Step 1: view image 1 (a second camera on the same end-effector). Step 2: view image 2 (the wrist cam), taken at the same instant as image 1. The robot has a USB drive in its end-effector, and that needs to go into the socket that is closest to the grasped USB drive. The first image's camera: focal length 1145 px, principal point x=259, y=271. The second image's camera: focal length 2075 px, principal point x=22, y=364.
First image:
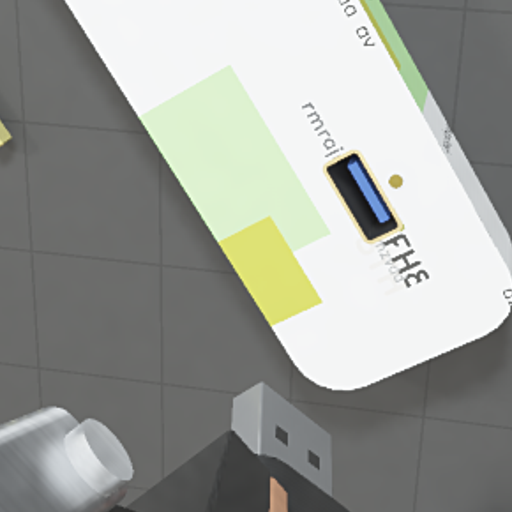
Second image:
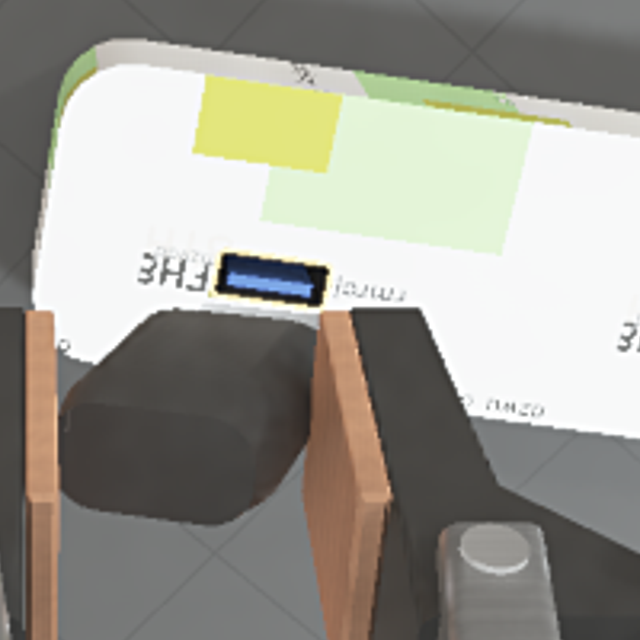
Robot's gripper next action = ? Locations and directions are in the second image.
Swing the USB drive's back end 17 deg to the right and 10 deg away from the viewer, pivoting on its tip. Roll it 8 deg clockwise, as seen from its back end. Shift the USB drive 2.4 mm to the right and 11.1 mm away from the viewer. Then slide it straight in.
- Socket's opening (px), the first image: x=362, y=197
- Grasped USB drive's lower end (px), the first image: x=282, y=416
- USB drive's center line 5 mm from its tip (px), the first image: x=282, y=451
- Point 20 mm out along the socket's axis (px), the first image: x=343, y=252
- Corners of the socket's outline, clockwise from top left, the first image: x=324, y=167, x=356, y=151, x=400, y=226, x=368, y=241
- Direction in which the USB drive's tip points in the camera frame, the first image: [0.03, -0.66, 0.75]
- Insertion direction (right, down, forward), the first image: [0.20, -0.40, 0.89]
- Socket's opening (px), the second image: x=272, y=279
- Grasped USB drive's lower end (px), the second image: x=263, y=330
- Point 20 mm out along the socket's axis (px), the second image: x=293, y=342
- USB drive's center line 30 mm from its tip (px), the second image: x=179, y=430
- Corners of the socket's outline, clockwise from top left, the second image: x=221, y=251, x=330, y=266, x=321, y=308, x=213, y=293
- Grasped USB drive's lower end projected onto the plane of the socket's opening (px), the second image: x=222, y=198
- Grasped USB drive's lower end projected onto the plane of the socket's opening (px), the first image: x=335, y=265
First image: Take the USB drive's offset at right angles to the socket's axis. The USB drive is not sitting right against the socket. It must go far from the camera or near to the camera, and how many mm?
Near to the camera, by 11.4 mm.
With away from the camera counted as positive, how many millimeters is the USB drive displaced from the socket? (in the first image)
11.4 mm
